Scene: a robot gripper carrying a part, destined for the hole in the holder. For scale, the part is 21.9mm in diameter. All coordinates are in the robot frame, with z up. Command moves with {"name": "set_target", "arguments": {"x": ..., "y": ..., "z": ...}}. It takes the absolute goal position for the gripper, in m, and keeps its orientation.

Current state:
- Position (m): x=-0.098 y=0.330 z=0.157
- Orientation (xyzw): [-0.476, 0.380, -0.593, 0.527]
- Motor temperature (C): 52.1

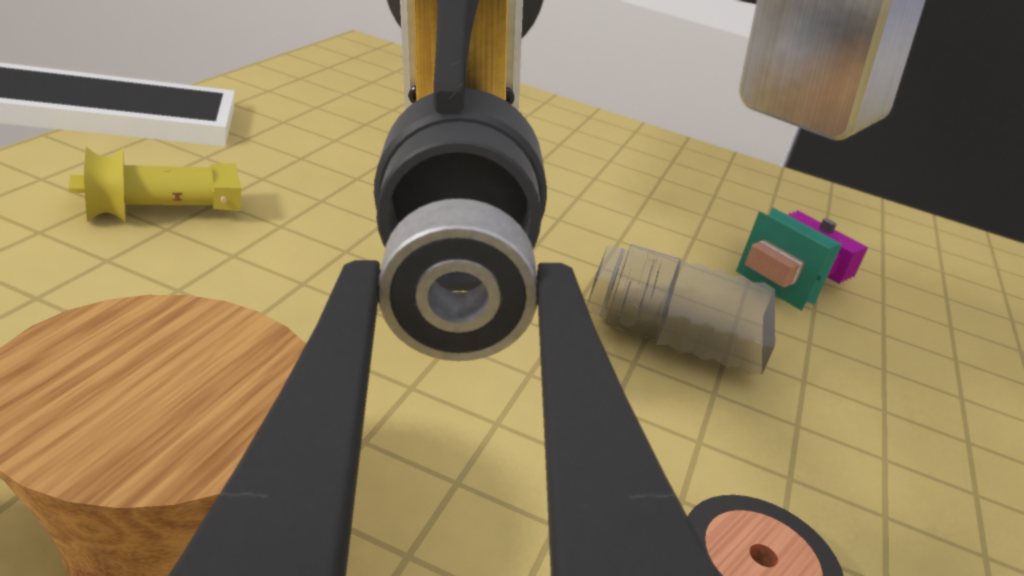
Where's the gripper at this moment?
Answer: x=-0.098 y=0.330 z=0.157
